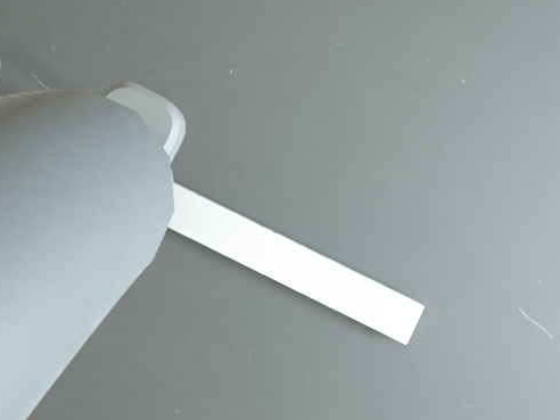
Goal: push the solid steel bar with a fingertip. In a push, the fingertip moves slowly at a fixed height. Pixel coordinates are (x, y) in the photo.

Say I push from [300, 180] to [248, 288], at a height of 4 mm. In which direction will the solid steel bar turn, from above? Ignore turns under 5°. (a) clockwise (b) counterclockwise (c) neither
b

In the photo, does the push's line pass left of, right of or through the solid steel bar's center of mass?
Left of it

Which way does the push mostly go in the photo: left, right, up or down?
down
